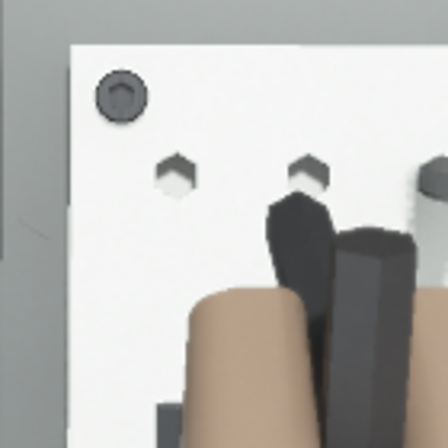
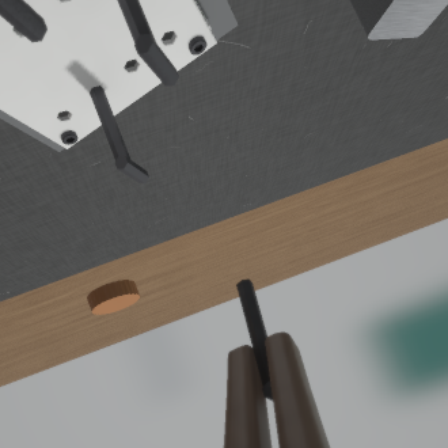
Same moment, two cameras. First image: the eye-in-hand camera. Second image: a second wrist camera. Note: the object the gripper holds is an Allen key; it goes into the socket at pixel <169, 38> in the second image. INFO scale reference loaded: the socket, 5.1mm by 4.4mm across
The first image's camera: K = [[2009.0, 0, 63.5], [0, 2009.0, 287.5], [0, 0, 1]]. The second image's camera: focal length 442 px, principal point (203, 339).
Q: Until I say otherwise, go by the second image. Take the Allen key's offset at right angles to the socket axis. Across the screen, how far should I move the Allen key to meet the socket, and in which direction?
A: 7.0 mm to the right

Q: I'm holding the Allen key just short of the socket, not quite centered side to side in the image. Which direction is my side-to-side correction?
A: Rightward.

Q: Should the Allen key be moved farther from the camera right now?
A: No

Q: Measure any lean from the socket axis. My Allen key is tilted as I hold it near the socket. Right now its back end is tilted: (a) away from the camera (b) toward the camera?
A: b

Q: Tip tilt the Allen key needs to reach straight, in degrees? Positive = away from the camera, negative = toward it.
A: -17°

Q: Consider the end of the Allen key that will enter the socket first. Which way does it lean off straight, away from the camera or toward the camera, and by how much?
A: Away from the camera, 17°

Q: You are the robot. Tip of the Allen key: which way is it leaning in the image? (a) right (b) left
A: a

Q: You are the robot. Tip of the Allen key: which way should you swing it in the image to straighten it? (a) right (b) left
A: b

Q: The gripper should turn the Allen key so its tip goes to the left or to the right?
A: So the tip goes to the left.
